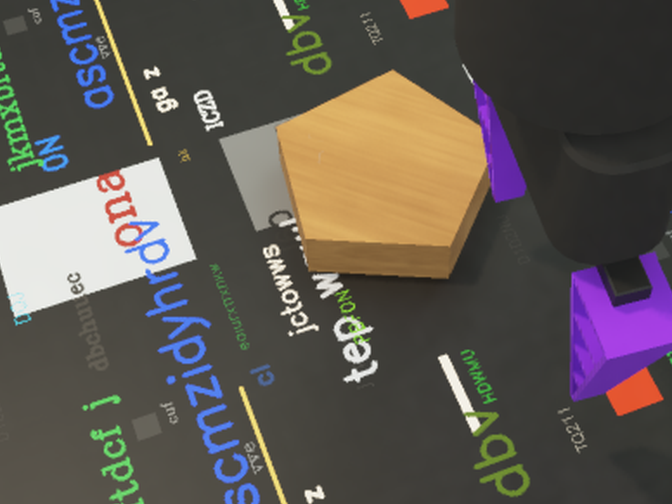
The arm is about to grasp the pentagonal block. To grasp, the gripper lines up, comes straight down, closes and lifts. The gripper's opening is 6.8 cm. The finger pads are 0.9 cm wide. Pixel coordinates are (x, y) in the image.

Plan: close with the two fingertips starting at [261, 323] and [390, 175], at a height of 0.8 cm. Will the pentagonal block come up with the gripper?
No.
